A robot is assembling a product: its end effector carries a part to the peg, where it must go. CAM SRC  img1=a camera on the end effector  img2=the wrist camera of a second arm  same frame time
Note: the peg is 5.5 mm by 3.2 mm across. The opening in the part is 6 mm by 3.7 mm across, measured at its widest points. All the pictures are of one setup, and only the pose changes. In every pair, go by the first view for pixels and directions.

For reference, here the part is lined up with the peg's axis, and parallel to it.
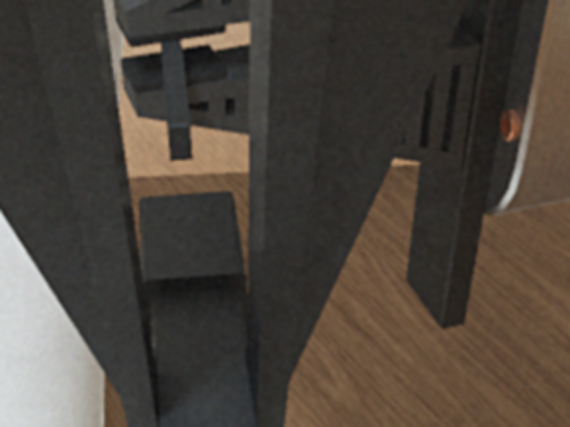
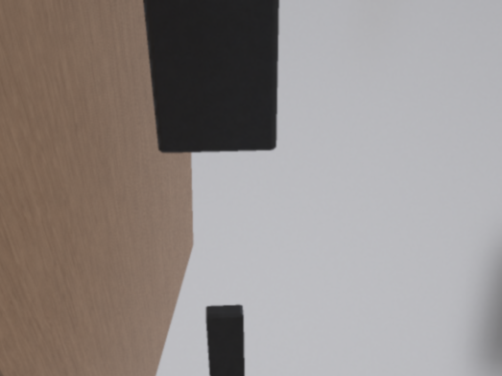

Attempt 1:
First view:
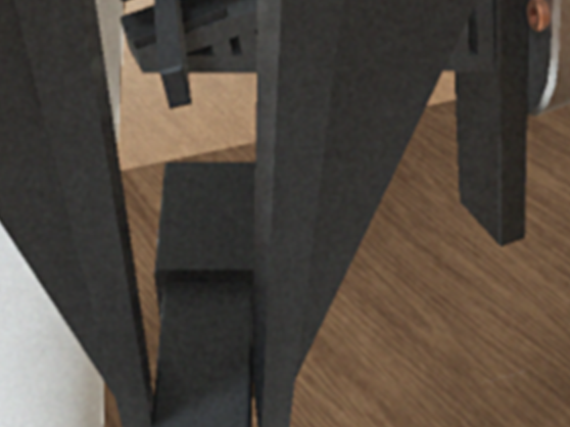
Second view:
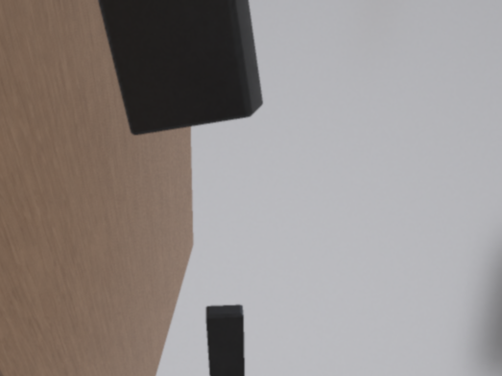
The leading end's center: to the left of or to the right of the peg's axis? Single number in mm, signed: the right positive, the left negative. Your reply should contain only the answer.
3.3

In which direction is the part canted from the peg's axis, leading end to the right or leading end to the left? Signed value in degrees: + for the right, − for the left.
7

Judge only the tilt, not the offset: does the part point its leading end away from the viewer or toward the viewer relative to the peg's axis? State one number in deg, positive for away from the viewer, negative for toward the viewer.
-9

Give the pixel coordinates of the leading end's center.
[216, 207]

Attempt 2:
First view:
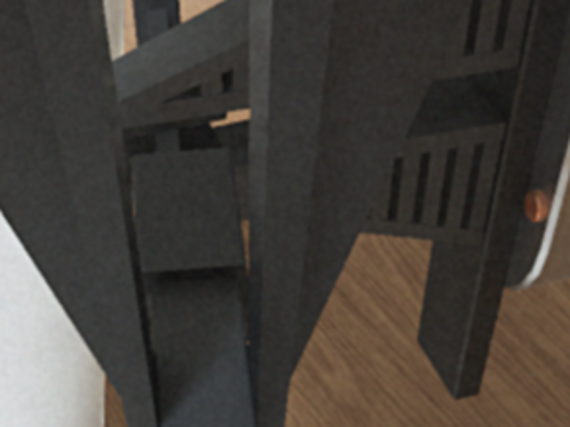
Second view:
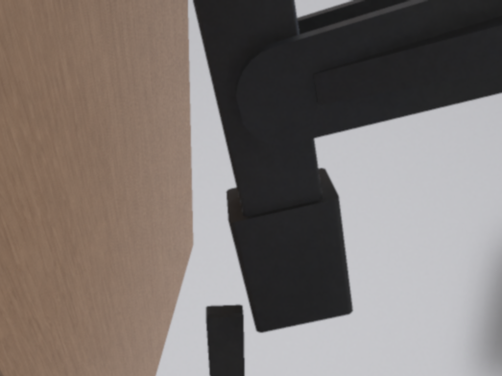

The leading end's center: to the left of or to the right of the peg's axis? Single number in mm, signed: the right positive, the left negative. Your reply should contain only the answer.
1.6

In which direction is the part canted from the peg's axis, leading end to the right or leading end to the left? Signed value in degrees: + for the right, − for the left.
0

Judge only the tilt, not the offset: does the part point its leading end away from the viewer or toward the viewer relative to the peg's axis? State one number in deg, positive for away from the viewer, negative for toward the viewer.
-12

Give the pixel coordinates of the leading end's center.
[184, 195]
